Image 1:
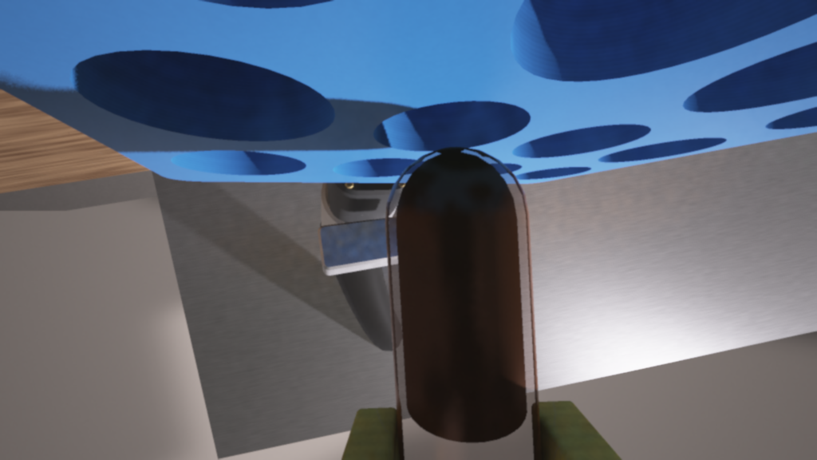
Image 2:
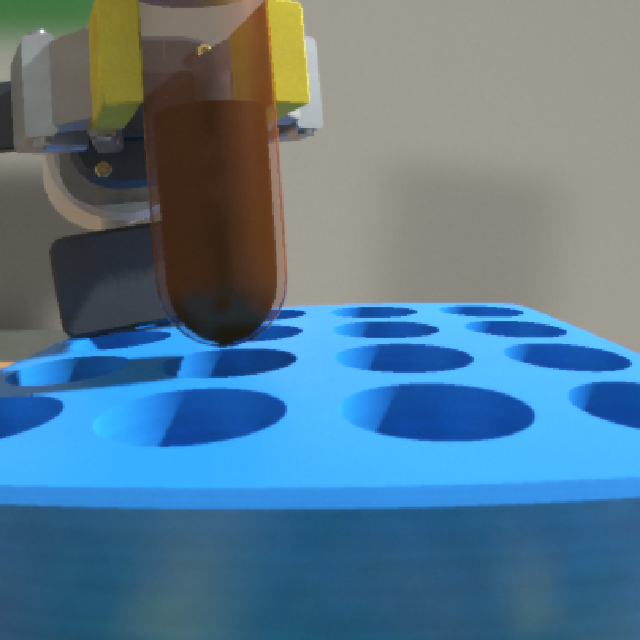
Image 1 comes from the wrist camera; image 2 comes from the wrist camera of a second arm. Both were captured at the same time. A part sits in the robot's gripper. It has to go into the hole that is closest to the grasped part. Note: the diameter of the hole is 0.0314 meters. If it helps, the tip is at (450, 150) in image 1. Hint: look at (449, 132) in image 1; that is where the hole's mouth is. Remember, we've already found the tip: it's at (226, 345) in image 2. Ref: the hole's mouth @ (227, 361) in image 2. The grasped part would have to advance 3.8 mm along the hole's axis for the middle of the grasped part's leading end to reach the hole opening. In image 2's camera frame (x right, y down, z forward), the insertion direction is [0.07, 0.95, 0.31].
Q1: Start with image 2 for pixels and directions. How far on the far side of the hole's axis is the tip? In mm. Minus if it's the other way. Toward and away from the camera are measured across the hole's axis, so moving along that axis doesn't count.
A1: 0.2
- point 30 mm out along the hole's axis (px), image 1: (457, 276)
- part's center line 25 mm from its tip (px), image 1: (457, 270)
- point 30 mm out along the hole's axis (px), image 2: (217, 228)
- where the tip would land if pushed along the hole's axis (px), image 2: (227, 361)
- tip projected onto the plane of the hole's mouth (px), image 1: (449, 132)
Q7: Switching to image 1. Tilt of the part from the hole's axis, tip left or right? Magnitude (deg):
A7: 0 degrees
